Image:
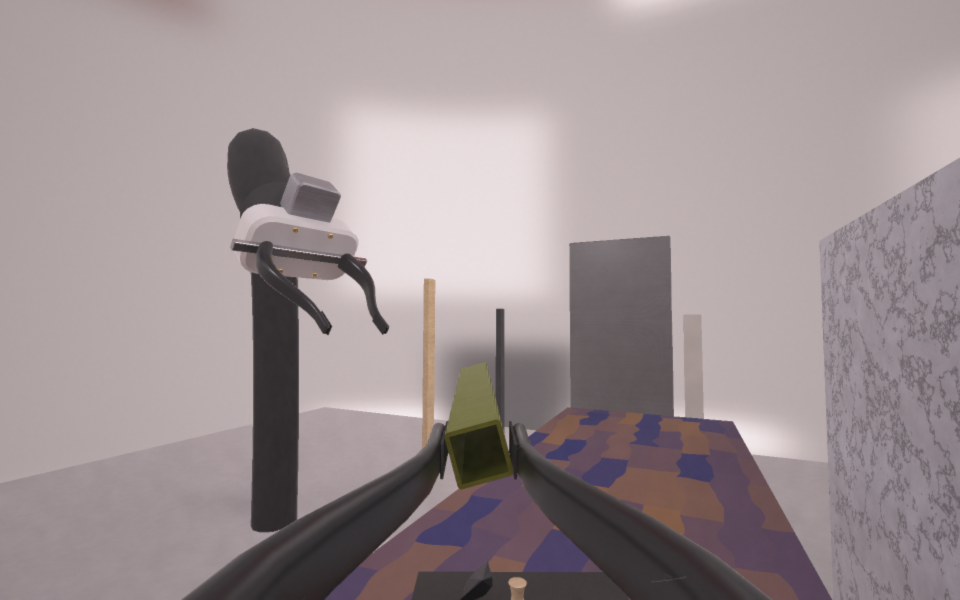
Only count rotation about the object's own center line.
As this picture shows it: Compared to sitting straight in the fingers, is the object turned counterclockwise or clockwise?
counterclockwise
